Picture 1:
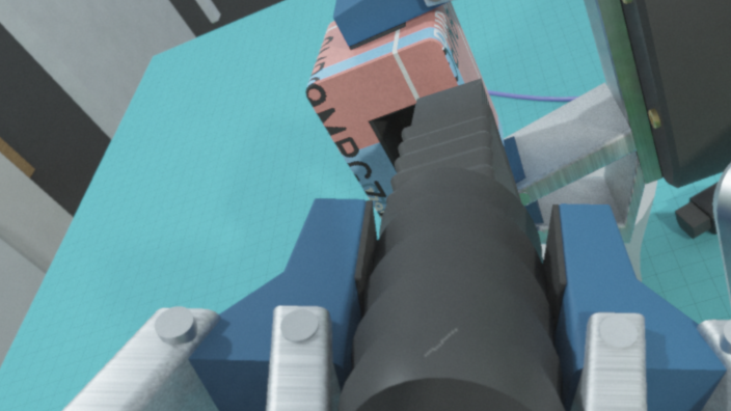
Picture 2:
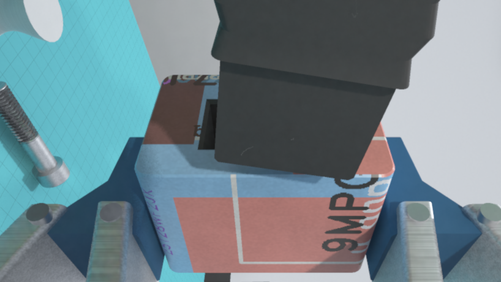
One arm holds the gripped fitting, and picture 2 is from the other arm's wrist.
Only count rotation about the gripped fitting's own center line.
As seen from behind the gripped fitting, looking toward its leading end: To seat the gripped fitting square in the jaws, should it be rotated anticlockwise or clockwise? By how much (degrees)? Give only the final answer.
Clockwise, 19 degrees
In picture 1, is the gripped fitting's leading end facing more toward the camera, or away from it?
Away
